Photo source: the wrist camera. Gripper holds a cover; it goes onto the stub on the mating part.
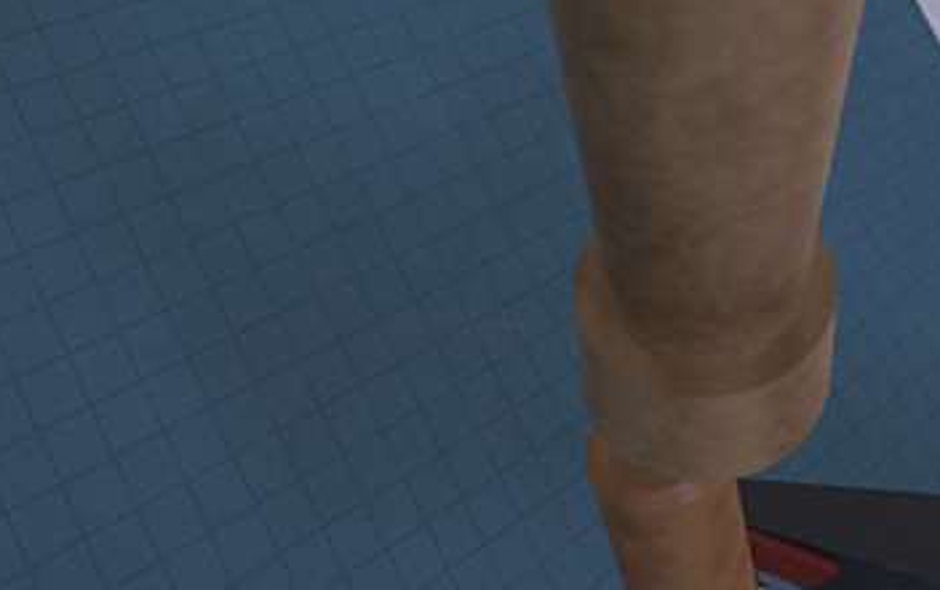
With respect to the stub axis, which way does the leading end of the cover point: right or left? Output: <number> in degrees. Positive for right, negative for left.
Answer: -7
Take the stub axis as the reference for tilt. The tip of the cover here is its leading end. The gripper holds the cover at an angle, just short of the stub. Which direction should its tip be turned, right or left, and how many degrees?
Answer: Right, 7 degrees
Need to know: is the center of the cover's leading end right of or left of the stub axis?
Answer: right
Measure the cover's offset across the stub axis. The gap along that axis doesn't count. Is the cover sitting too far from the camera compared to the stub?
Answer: No
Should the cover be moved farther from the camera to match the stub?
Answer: Yes
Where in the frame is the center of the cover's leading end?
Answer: (705, 369)
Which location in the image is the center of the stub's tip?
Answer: (653, 438)
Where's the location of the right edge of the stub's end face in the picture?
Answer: (708, 423)
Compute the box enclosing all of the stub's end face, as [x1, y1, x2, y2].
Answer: [597, 388, 709, 491]
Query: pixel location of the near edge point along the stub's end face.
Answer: (664, 489)
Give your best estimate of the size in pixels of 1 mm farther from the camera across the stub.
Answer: 9.4
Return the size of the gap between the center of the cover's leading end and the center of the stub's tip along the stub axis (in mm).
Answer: 15.3
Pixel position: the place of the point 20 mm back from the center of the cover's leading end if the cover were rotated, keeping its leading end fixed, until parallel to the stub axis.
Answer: (676, 226)
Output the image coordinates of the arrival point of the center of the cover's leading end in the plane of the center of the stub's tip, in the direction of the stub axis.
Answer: (724, 463)
